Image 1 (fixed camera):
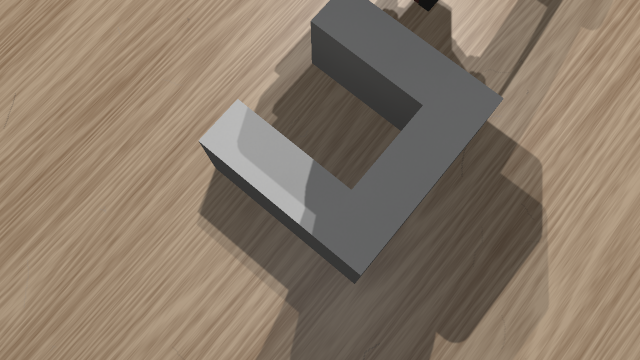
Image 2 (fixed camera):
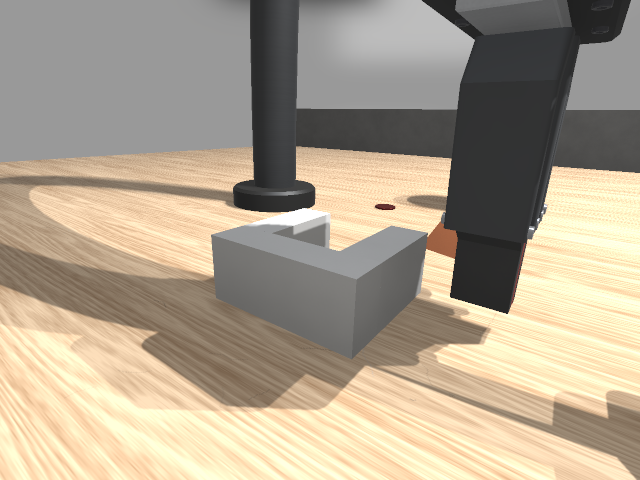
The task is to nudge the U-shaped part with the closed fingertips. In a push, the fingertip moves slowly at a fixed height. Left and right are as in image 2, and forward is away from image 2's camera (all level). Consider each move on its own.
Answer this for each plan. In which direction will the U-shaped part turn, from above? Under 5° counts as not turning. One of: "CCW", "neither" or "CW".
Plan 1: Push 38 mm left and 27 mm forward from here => CCW
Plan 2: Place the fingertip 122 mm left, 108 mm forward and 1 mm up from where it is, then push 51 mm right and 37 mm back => CW
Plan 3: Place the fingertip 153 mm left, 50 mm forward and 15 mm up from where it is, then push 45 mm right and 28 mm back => CCW
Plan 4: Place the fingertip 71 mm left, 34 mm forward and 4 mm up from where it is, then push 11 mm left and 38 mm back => neither
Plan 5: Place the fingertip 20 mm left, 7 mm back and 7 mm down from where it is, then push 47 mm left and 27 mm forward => neither
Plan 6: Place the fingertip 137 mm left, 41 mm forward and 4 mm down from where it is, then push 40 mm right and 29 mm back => CCW
